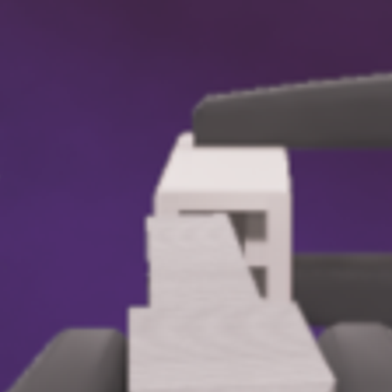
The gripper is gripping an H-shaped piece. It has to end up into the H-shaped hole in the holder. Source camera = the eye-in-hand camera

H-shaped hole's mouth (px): [223, 254]
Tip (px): [187, 255]
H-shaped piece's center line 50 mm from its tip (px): [210, 372]
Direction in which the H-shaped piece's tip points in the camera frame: [-0.09, 0.07, 0.99]
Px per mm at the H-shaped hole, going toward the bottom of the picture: 8.9
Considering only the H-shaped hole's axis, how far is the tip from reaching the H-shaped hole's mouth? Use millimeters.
Unclear from nearly end-on: probably 0 to 11 mm. A look from the side would settle it.
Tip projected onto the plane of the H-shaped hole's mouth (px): [188, 251]
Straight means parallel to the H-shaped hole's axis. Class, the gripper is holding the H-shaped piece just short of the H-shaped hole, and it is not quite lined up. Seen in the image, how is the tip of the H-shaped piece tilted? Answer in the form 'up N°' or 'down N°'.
down 2°
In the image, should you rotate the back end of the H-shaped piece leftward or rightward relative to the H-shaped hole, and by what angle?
Leftward, 5°
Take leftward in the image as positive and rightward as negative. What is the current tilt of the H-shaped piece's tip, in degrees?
5°
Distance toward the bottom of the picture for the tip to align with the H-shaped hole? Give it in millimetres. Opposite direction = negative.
0.3
